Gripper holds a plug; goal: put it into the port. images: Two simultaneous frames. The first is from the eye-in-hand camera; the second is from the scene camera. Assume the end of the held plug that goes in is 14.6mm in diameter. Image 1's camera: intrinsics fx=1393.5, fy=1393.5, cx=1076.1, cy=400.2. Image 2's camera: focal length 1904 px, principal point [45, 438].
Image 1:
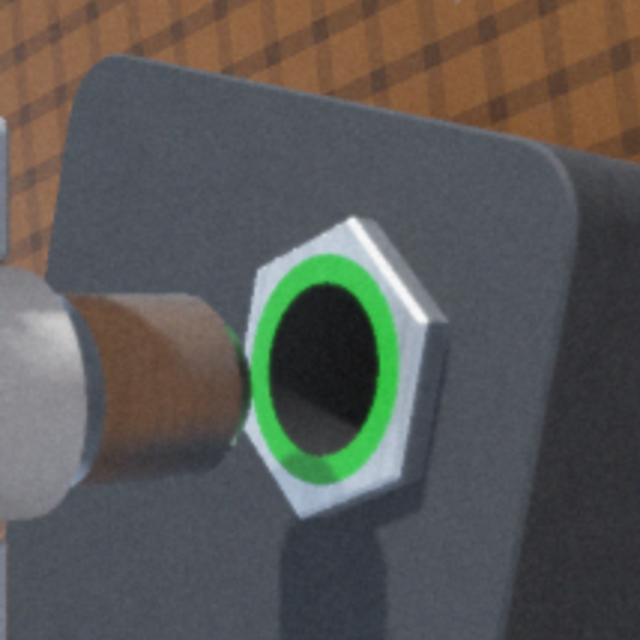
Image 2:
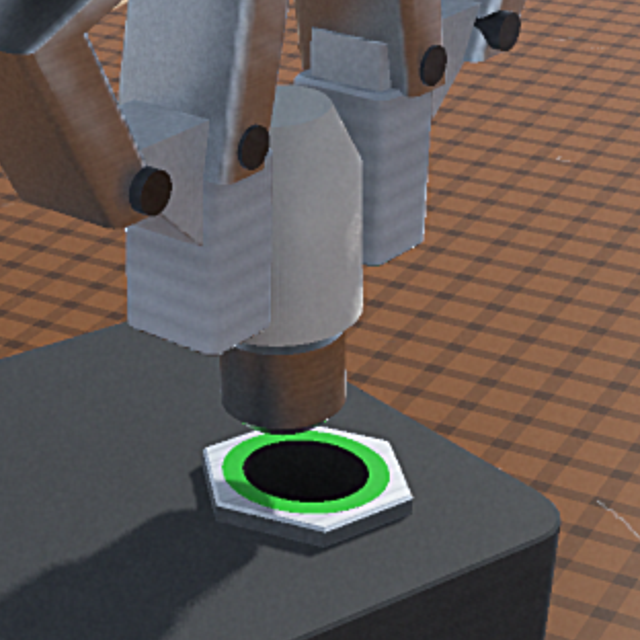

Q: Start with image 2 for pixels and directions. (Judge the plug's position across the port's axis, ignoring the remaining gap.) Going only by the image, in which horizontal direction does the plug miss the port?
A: Leftward
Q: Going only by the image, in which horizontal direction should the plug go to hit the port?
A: Rightward
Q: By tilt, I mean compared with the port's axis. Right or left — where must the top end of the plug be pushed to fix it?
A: It must be pushed to the right.
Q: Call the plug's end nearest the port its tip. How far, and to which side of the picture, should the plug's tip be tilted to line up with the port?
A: 4° to the left
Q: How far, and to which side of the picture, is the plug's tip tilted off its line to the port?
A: 4° to the right
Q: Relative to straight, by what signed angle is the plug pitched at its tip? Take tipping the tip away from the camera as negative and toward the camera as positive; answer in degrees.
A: -3°
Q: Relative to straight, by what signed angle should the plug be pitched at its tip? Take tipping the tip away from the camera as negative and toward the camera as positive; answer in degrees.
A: +3°
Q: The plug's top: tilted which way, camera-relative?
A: Toward the camera.
